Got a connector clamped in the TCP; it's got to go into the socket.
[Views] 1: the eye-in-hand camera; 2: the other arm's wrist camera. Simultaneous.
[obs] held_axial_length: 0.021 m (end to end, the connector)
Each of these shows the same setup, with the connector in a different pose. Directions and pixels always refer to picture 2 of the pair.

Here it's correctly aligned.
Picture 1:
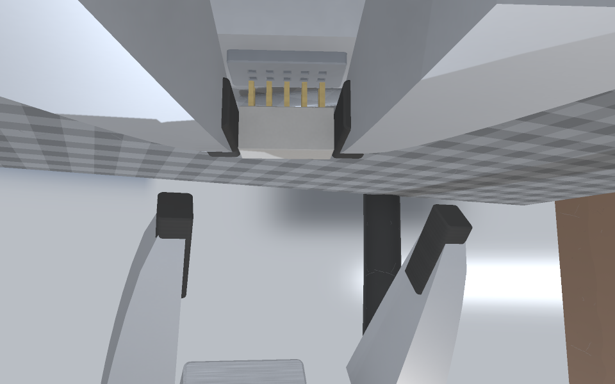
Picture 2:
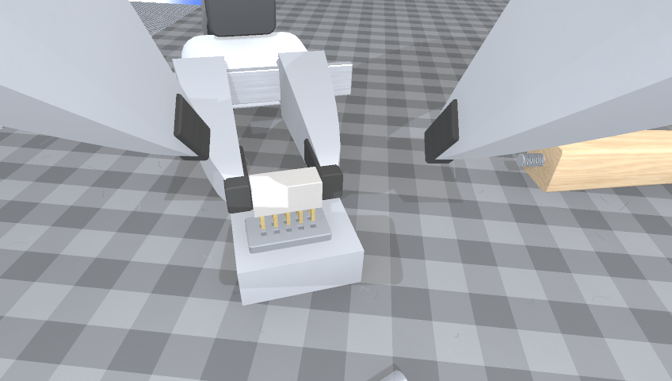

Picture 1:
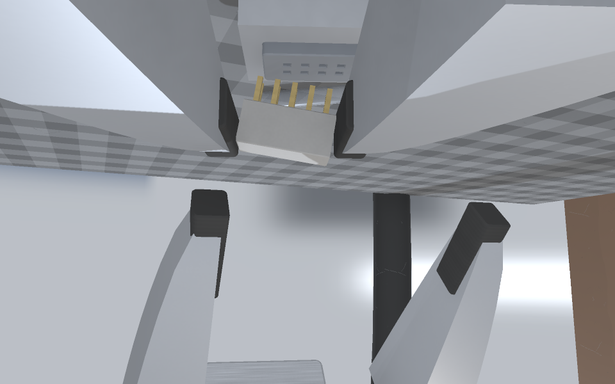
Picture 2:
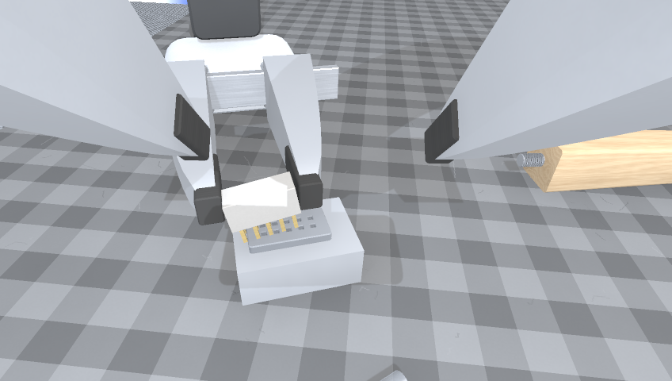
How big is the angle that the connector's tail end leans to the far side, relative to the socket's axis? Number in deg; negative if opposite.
-1

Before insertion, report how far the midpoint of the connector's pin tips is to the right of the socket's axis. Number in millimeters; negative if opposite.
-7.0
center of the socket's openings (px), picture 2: (287, 225)

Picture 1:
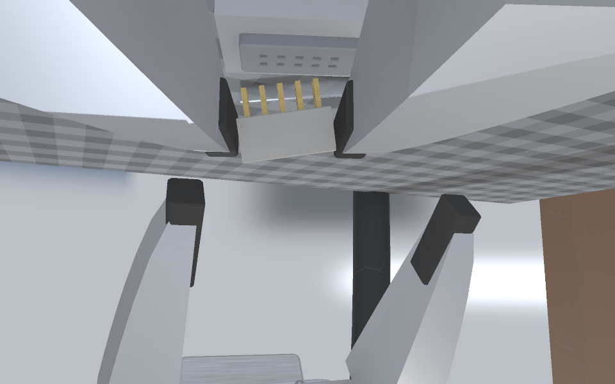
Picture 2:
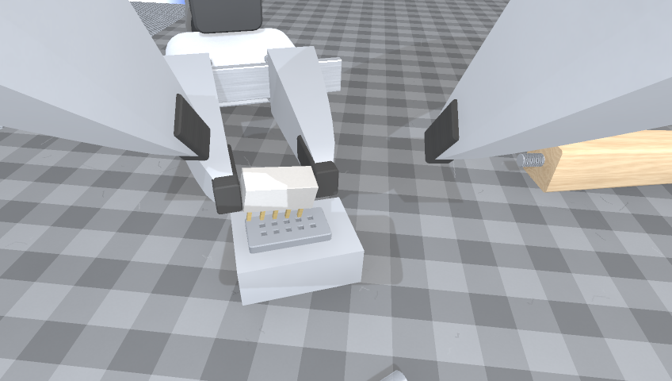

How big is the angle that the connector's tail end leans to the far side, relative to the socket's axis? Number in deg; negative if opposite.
-12

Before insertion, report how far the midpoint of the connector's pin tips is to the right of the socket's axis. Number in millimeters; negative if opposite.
-5.5
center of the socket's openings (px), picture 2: (287, 225)
